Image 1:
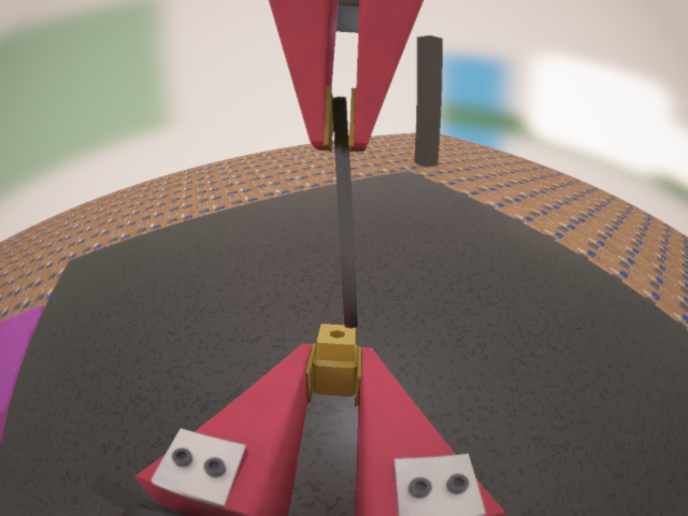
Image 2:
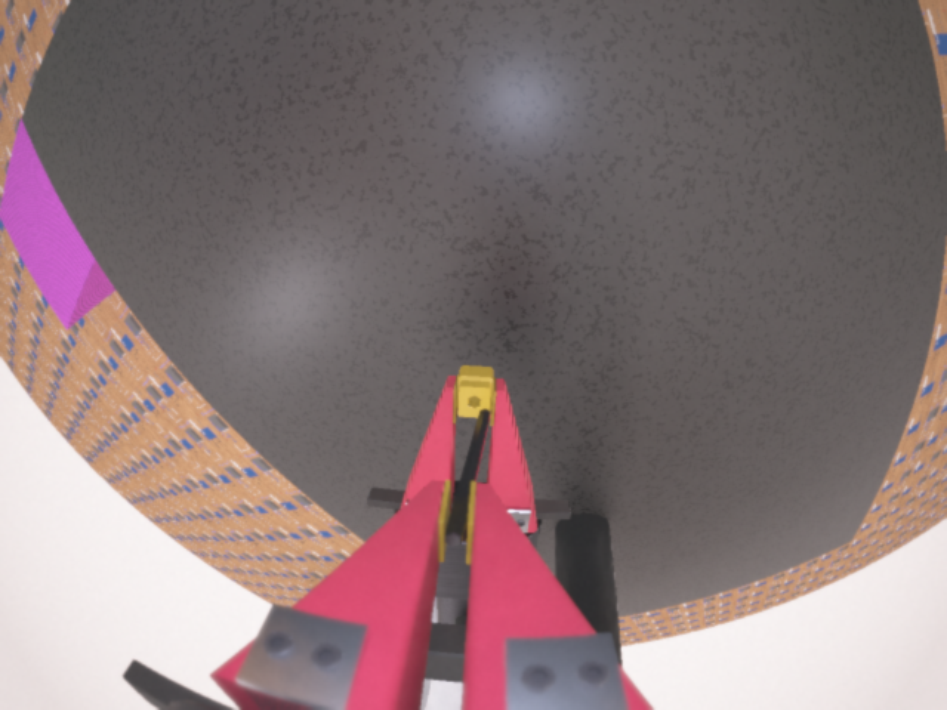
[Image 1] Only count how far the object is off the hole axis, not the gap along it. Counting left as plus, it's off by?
-5.3 mm
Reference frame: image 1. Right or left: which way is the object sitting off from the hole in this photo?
right
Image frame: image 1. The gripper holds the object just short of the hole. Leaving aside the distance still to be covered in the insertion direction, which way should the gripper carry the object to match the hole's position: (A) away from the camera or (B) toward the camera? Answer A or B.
A
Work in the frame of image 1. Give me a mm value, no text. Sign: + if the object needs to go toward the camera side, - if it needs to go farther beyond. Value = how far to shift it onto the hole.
-2.8
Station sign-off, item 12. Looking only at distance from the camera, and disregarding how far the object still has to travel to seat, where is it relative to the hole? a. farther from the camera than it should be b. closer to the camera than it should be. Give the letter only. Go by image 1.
b
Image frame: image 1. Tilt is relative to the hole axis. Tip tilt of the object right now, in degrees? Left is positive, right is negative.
-5°
